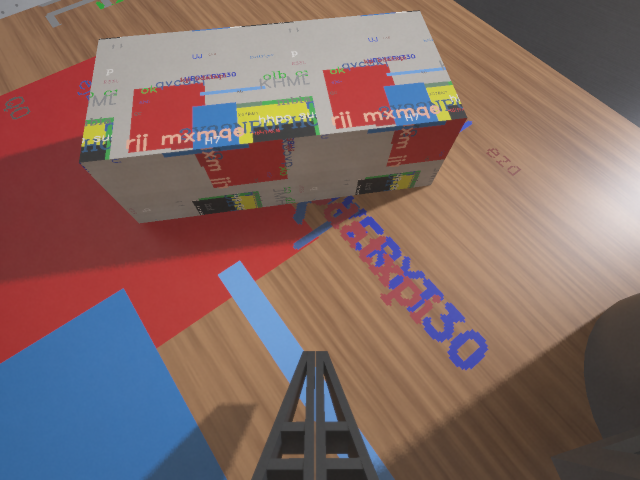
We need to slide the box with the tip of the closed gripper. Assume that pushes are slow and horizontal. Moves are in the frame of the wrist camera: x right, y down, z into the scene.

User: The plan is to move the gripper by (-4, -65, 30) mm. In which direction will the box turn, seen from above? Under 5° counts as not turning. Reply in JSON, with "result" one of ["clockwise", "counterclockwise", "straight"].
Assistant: {"result": "counterclockwise"}

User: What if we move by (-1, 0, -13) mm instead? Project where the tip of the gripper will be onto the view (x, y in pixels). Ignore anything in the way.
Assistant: (310, 375)
